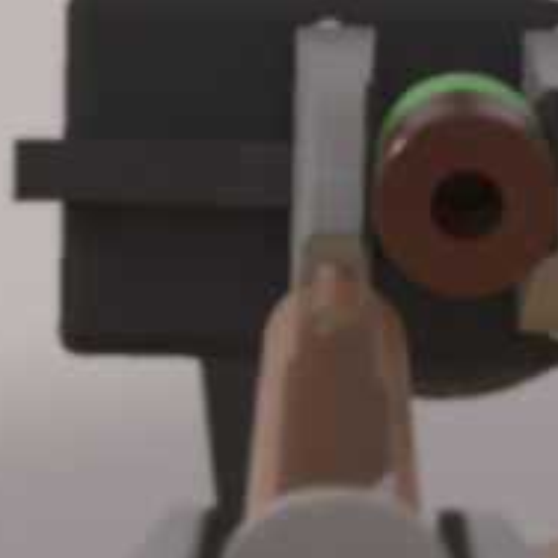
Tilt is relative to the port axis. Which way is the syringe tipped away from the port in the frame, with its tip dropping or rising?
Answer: rising
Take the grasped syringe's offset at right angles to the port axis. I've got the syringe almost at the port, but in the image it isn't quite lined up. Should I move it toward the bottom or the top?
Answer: top
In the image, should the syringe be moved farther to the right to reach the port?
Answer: Yes
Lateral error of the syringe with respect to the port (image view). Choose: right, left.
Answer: Left
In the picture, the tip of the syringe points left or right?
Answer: left
